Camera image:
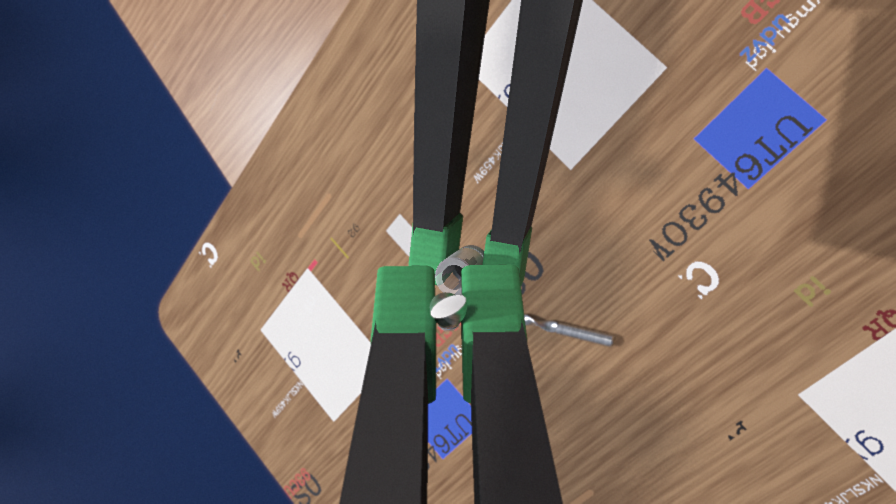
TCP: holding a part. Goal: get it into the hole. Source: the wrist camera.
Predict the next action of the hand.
Swing the part's back end 13° to the left and 17° toward the bottom of the picture, pivoting on its leading end. Shift the part 0.7 mm to the right and 10.4 mm toward the top of the picture. Then guide it straight in.
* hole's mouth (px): (454, 277)
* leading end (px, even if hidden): (448, 320)
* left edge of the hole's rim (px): (441, 276)
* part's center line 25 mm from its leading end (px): (448, 316)
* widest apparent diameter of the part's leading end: 19 px
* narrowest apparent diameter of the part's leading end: 18 px
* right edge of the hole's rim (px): (466, 278)
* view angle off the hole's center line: 17°
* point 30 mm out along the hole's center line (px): (422, 305)
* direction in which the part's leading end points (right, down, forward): [0.00, 0.14, 0.99]
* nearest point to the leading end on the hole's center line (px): (451, 279)
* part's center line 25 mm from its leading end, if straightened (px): (421, 350)
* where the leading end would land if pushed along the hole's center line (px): (451, 316)
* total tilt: 22°
